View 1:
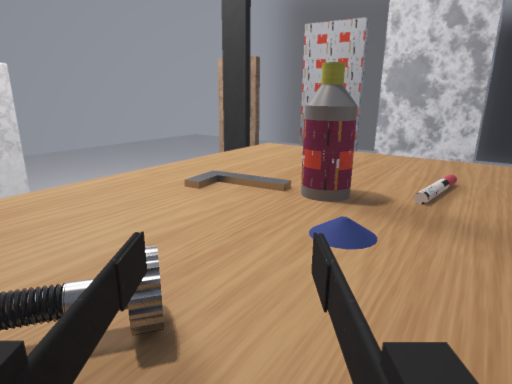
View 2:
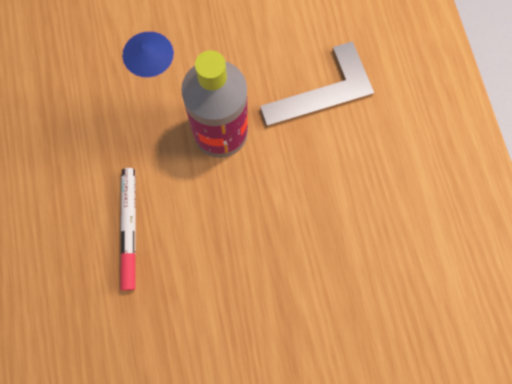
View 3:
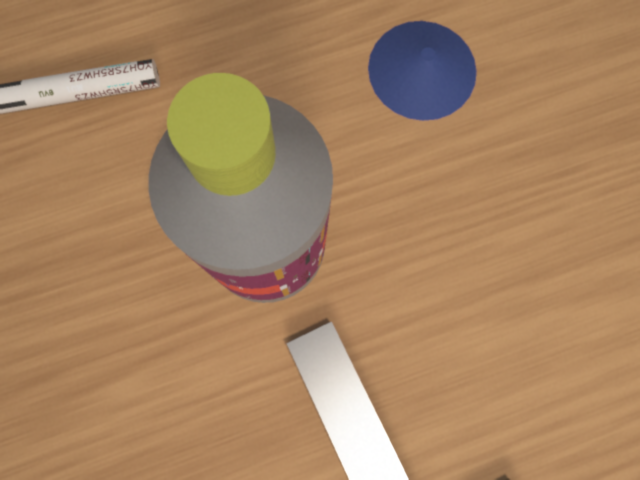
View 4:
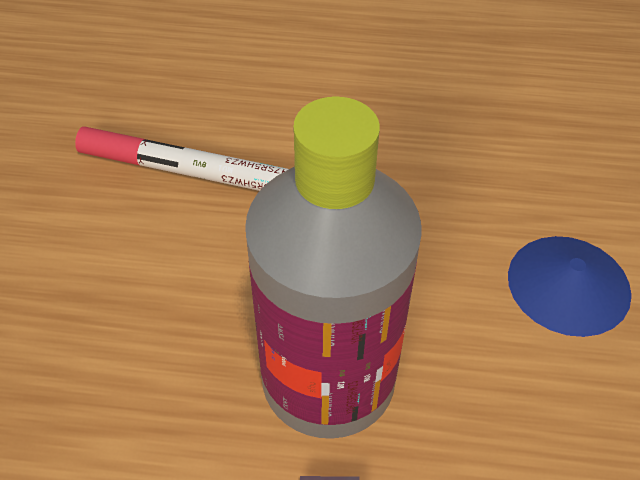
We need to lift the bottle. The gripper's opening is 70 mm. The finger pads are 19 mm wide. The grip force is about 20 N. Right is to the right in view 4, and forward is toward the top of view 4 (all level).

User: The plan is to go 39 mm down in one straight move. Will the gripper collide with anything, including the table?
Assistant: No
